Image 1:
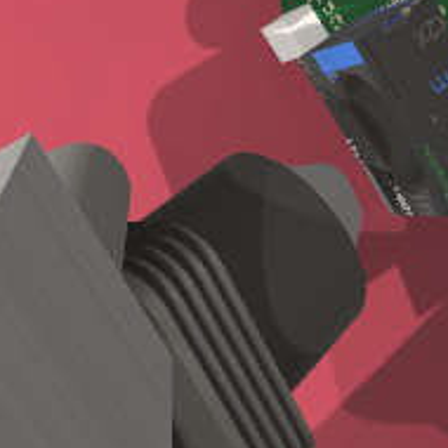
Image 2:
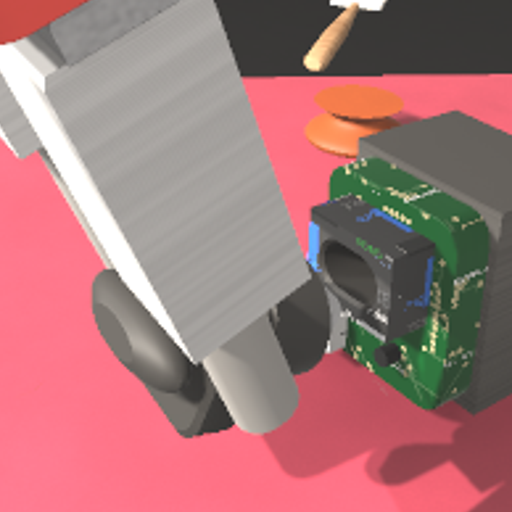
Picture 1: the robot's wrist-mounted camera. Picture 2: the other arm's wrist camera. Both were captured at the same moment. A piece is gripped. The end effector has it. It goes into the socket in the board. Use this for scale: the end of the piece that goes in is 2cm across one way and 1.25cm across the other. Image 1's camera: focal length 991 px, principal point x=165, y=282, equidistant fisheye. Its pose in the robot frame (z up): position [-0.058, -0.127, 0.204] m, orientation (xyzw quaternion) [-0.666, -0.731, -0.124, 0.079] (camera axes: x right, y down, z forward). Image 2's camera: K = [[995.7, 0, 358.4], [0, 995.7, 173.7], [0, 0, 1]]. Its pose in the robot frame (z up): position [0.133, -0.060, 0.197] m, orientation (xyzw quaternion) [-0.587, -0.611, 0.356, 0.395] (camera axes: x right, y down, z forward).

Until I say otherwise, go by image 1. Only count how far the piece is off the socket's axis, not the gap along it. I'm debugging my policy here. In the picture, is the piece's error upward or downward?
Downward

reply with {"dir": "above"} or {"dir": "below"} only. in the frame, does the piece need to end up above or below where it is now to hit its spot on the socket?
{"dir": "above"}

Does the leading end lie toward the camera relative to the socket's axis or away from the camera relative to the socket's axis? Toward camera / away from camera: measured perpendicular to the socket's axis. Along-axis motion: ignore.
away

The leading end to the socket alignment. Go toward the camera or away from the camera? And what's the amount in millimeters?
toward, 3 mm

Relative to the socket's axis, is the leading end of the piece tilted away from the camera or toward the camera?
away

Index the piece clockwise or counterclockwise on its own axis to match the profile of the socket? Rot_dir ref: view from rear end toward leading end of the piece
counterclockwise

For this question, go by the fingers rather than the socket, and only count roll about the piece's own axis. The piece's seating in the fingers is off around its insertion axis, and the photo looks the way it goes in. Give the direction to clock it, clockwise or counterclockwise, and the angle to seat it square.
counterclockwise, 3°

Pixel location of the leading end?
x=338, y=194

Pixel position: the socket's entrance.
x=379, y=133

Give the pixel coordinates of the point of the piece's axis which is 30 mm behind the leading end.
x=210, y=314

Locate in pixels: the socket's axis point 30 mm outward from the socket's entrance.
x=230, y=245

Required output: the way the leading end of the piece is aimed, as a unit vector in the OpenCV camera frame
[0.68, -0.60, 0.42]

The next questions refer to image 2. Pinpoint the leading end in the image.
x=325, y=304

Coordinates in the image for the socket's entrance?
x=347, y=274

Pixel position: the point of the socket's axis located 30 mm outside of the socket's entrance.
x=246, y=313

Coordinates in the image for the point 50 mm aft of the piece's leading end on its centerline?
x=145, y=327

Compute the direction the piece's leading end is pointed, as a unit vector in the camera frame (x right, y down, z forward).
[0.70, 0.00, 0.71]

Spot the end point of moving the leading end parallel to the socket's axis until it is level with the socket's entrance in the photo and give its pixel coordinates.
x=358, y=290

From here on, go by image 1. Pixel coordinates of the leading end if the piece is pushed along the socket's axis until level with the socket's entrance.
x=386, y=158
